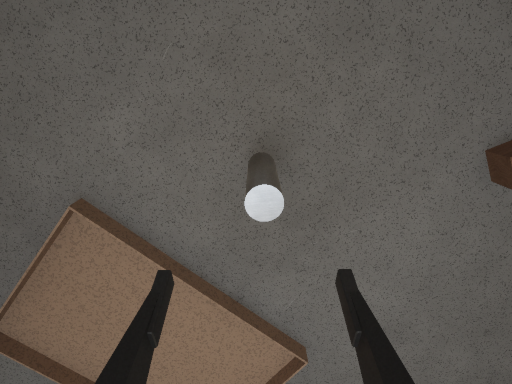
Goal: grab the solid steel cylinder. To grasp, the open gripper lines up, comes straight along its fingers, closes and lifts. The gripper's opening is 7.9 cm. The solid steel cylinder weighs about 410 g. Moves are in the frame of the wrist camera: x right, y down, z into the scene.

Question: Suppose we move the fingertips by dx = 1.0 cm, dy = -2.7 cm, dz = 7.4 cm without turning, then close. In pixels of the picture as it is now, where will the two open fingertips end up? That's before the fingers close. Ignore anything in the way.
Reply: [213, 211] and [322, 210]

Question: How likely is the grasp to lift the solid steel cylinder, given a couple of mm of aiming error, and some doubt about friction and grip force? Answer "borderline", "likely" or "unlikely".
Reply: unlikely

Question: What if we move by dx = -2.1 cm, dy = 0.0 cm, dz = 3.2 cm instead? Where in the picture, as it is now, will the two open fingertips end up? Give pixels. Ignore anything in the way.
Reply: [152, 261] and [286, 261]

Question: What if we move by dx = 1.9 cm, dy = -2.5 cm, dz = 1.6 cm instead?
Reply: [216, 222] and [363, 221]
